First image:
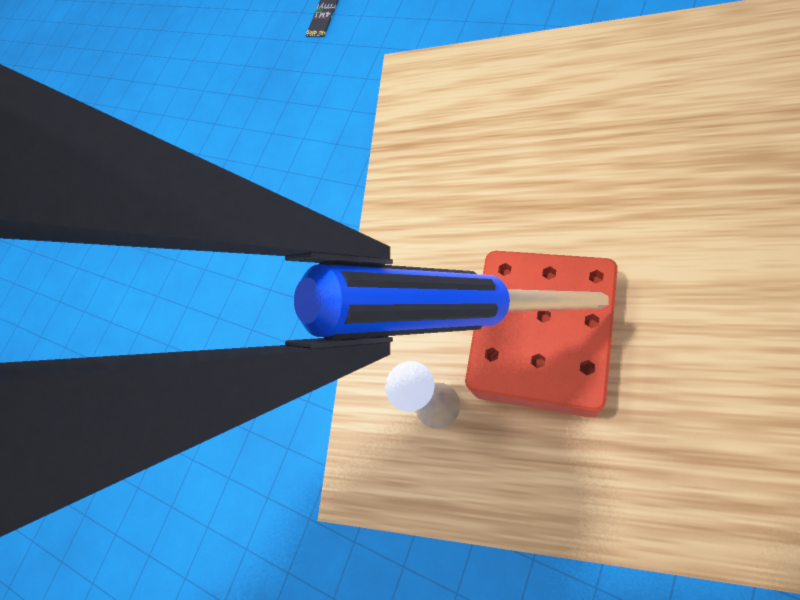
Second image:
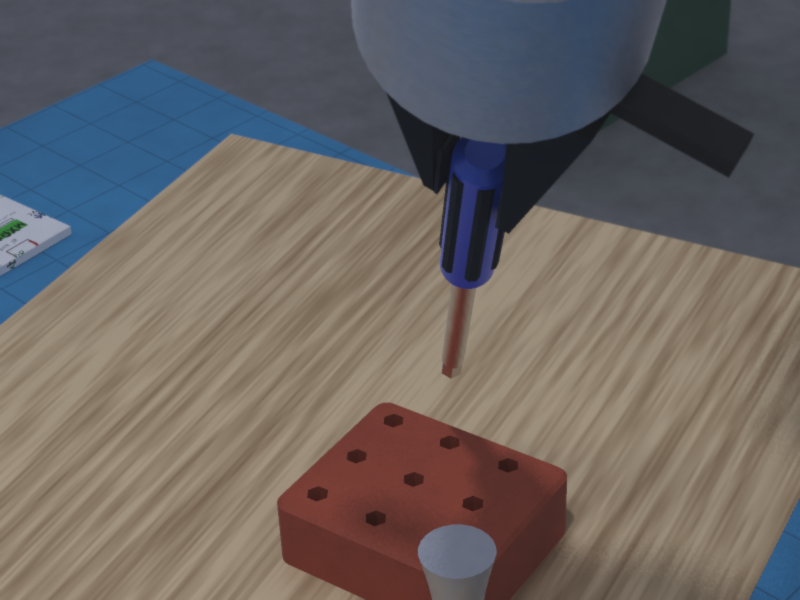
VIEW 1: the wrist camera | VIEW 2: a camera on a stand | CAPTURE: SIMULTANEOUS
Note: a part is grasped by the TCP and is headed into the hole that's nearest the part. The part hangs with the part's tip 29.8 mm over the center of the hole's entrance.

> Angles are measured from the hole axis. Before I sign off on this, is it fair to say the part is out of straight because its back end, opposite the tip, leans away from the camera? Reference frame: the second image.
No
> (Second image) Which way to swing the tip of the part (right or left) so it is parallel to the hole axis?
Right
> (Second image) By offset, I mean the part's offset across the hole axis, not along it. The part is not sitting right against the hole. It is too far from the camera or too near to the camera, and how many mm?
Too far from the camera, by 1.7 mm.
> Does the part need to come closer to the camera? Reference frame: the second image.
Yes.
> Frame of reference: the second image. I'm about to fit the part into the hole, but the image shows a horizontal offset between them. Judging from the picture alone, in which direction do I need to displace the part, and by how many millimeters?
Left, 1.0 mm.
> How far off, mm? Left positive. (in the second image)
-1.0 mm
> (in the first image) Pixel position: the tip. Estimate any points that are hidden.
(601, 300)
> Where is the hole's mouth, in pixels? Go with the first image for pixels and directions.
(592, 320)
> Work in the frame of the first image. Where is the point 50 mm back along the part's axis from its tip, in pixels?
(543, 300)
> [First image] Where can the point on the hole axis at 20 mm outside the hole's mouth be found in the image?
(594, 307)
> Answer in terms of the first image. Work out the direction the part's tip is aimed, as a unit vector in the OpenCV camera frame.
[0.70, 0.00, 0.71]
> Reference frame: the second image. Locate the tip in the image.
(451, 369)
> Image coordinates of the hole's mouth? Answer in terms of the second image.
(449, 442)
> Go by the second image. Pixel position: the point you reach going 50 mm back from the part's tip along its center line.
(460, 310)
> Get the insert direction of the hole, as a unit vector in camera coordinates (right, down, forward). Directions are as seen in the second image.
[0.04, 0.82, 0.57]
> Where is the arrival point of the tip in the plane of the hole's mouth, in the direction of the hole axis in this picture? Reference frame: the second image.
(452, 439)
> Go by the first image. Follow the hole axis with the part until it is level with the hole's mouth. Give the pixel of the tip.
(596, 321)
